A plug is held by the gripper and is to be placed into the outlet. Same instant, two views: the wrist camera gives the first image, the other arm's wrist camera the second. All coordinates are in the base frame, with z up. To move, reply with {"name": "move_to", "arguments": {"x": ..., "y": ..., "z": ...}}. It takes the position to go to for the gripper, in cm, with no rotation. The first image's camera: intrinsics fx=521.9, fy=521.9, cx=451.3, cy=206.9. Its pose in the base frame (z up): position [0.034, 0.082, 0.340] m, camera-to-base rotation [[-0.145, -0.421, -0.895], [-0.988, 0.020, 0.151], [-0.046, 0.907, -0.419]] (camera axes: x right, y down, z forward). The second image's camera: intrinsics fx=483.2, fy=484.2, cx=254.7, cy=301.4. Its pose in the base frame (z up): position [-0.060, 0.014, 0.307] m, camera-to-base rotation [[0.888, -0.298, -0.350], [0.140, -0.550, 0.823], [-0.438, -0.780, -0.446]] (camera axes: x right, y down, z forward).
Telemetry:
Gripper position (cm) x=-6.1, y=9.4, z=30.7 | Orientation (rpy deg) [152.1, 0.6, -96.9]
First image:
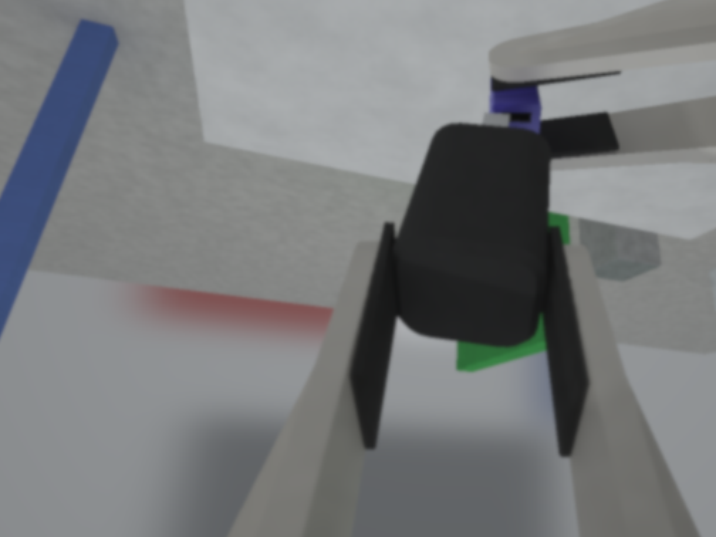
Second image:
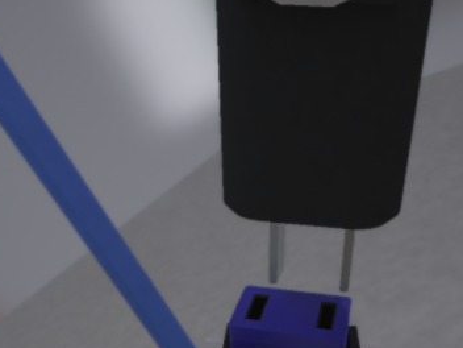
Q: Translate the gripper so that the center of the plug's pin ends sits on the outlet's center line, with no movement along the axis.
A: {"name": "move_to", "arguments": {"x": -6.4, "y": 8.9, "z": 30.8}}

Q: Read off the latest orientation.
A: [152.1, 0.6, -96.9]
